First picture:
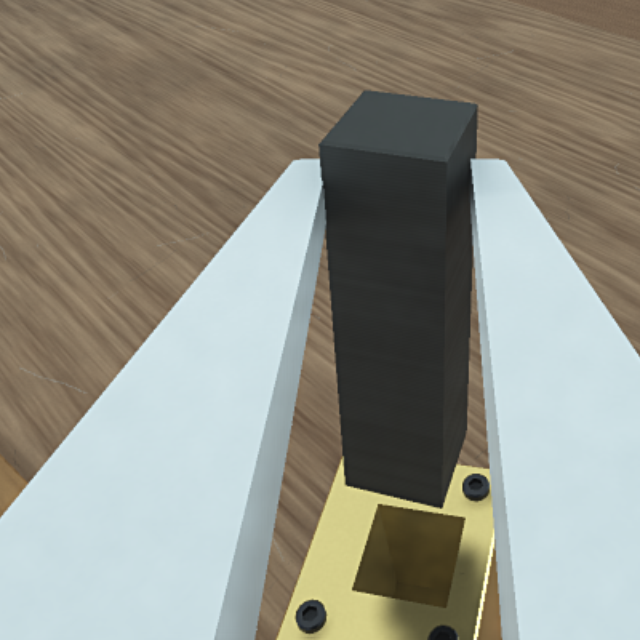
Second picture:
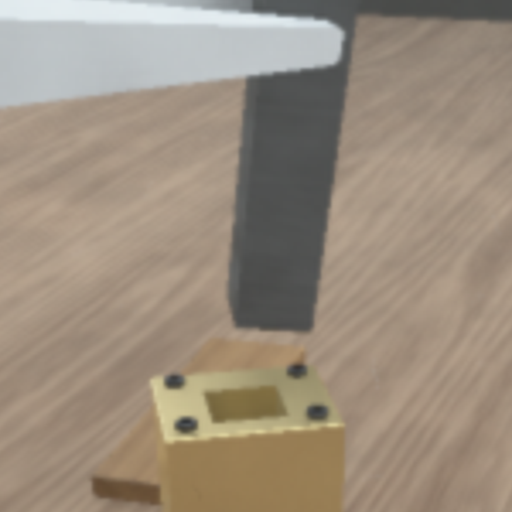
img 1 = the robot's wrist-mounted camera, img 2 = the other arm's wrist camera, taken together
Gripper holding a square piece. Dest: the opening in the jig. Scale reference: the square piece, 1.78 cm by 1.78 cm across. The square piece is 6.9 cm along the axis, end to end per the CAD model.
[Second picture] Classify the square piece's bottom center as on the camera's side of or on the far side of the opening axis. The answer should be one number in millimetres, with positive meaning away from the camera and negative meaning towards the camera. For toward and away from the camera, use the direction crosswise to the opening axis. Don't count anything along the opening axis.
0

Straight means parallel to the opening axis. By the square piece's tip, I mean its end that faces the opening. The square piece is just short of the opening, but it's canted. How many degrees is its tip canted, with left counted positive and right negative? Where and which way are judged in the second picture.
+7°

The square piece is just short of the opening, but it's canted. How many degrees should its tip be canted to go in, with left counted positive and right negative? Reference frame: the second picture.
-7°

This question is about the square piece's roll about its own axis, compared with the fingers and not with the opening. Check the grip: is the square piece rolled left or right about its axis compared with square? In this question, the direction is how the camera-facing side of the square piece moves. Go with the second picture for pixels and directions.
left

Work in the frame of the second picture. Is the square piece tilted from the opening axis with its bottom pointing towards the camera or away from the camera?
away

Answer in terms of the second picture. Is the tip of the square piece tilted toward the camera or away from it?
away

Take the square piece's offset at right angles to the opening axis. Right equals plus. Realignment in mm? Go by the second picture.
-6 mm

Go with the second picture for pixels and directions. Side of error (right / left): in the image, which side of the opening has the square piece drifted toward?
Right

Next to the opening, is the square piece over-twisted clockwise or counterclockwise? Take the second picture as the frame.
clockwise

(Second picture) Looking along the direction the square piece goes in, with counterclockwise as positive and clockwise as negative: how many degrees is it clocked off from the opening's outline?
-2°
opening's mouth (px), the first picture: [410, 553]
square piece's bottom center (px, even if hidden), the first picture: [408, 459]
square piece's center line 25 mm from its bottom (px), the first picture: [406, 357]
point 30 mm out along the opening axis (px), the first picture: [390, 459]
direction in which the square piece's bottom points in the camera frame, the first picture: [0.00, 0.85, 0.52]
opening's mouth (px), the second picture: [245, 403]
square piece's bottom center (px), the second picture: [268, 314]
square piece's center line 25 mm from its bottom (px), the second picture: [281, 204]
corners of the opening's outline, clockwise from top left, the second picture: [202, 391], [275, 385], [289, 416], [212, 423]
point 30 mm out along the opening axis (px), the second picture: [240, 279]
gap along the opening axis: 22 mm
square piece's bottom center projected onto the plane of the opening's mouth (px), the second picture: [270, 402]
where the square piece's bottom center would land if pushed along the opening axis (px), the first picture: [420, 524]

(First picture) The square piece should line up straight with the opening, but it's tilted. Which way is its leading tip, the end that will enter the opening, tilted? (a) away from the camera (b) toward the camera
b
